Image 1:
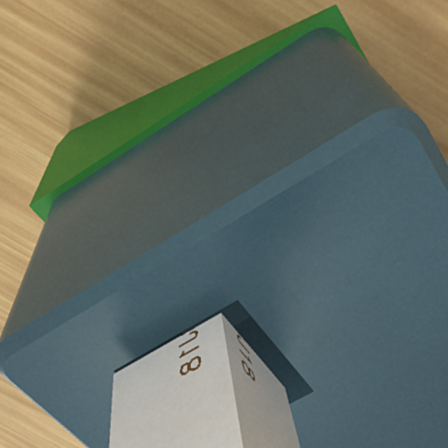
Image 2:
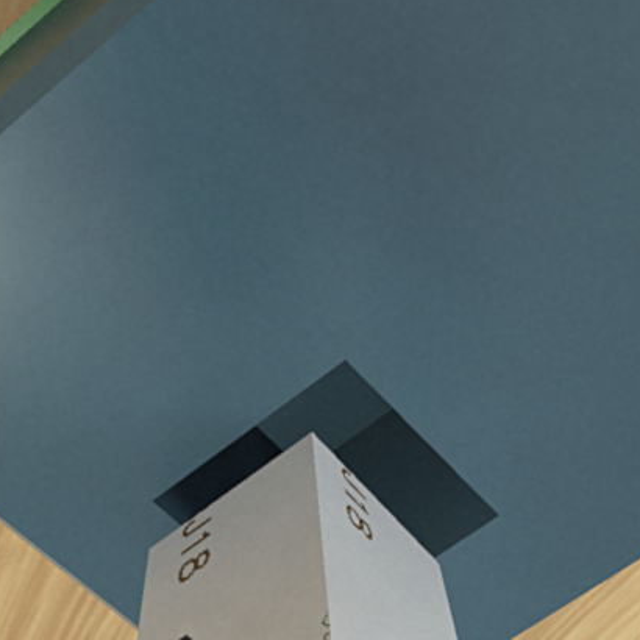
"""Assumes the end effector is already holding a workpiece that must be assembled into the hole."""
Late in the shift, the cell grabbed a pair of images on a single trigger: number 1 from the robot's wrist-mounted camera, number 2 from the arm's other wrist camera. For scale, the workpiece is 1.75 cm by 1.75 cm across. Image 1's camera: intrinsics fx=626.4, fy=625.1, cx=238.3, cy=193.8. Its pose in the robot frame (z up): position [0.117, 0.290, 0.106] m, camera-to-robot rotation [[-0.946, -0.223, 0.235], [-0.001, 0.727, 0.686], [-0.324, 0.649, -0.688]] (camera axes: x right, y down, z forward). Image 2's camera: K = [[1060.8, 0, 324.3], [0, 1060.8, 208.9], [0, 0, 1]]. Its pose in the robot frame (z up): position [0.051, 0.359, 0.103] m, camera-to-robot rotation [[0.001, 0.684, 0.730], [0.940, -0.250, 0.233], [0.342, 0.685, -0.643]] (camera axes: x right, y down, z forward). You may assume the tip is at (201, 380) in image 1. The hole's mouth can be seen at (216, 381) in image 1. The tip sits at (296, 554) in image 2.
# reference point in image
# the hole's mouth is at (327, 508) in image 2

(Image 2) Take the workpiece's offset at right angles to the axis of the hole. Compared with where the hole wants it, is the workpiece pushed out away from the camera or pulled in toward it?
Pushed out

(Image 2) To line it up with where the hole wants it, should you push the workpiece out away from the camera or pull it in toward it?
Pull in

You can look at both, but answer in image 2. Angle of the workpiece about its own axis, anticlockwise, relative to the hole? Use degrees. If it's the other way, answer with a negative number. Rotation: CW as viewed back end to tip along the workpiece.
-1

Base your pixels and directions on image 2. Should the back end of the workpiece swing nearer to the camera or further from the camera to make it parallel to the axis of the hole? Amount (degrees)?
3° further

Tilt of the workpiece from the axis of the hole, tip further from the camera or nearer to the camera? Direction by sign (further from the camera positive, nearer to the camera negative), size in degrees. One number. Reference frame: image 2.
3
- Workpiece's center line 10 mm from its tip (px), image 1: (207, 437)
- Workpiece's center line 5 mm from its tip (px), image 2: (298, 595)
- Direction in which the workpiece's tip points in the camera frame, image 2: [-0.06, -0.36, 0.93]
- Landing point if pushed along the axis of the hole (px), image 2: (295, 532)
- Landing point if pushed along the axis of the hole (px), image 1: (201, 366)
